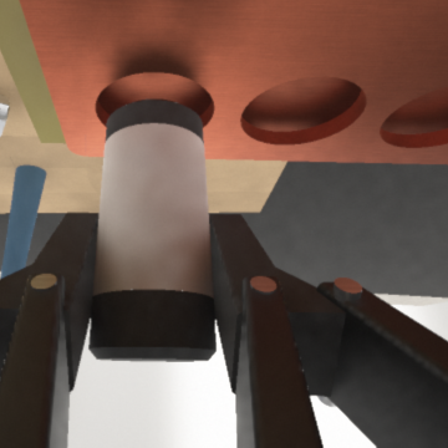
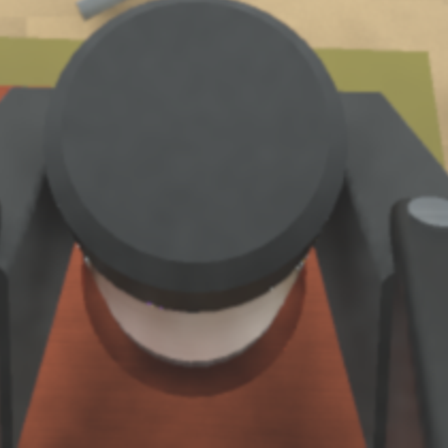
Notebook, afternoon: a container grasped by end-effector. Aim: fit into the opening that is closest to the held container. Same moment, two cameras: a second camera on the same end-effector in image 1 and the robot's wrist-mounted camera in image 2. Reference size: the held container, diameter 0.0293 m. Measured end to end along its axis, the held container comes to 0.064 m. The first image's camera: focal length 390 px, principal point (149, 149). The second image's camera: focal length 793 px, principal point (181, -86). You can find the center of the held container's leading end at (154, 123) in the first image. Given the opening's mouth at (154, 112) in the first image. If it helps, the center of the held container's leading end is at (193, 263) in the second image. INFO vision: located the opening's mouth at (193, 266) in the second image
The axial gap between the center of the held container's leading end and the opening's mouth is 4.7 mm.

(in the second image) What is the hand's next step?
It's lined up and straight, so guide it straight in.
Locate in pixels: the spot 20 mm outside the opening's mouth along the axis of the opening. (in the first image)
(154, 168)
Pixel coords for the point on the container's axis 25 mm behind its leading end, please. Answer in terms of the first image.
(153, 199)
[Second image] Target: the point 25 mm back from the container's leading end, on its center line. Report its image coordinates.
(194, 224)
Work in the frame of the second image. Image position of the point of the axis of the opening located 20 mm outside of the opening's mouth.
(194, 237)
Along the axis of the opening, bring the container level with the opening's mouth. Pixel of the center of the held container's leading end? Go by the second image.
(193, 269)
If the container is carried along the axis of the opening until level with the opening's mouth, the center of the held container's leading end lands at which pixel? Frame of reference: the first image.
(154, 111)
